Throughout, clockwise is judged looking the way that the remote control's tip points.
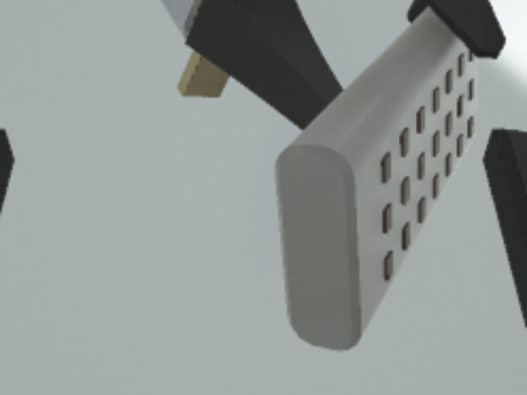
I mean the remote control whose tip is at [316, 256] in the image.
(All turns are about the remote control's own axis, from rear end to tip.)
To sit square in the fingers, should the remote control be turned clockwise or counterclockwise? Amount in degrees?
Counterclockwise, 32°
